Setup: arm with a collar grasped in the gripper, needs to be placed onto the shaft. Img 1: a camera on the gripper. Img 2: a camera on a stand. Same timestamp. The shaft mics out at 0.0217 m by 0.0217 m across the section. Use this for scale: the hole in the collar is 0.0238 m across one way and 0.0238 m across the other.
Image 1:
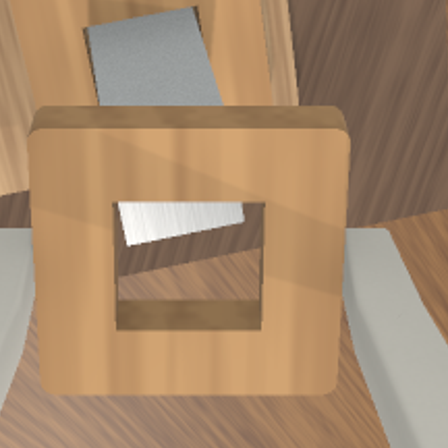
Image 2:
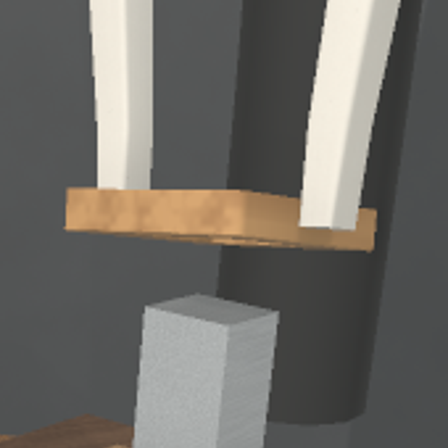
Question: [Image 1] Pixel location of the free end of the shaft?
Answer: (177, 186)
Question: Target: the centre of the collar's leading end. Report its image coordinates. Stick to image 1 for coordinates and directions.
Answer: (188, 239)
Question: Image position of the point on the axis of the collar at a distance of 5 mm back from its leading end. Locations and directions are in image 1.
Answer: (188, 255)
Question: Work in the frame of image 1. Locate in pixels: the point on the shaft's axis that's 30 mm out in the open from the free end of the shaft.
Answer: (204, 301)
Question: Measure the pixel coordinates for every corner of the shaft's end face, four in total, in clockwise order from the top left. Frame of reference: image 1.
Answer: (106, 149), (229, 125), (244, 221), (127, 246)
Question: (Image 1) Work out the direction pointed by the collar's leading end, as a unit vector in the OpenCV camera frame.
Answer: [0.00, -0.38, 0.93]
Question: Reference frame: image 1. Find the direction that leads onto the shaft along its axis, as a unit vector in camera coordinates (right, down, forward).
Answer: [-0.15, -0.50, 0.86]
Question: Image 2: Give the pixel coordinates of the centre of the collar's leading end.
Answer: (219, 240)
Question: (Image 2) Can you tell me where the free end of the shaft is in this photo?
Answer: (212, 309)
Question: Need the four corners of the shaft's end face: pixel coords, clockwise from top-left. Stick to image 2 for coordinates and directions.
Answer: (144, 306), (197, 293), (278, 311), (228, 326)
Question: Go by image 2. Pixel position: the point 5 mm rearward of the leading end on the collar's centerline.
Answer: (221, 217)
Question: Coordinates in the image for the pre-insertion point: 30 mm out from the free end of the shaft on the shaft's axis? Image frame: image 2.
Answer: (226, 172)
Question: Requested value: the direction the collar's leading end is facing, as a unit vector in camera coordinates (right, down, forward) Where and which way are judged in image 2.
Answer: [-0.07, 0.99, 0.16]
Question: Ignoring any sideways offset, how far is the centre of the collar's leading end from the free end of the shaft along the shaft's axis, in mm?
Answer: 15.2 mm
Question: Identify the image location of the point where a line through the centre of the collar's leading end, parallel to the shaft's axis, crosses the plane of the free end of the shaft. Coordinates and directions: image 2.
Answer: (212, 308)
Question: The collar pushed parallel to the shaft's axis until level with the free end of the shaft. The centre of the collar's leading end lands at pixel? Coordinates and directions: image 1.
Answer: (176, 185)
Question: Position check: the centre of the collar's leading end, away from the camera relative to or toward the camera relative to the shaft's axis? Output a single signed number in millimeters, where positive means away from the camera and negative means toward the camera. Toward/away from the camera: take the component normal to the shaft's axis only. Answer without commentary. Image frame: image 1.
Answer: -0.4
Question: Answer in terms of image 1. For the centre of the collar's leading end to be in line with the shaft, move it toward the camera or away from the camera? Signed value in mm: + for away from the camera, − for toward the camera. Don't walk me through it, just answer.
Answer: 0.4
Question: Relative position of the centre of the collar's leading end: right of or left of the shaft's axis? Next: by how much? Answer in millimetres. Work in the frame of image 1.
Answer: Left, 0.2 mm
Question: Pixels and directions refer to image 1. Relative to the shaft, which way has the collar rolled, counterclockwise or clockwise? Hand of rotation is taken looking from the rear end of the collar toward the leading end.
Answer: Clockwise
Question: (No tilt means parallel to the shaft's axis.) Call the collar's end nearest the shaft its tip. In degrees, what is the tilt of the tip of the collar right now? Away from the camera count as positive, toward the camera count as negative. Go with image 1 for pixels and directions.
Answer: +9°
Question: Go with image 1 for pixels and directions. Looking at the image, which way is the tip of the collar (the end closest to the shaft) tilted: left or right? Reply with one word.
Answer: right
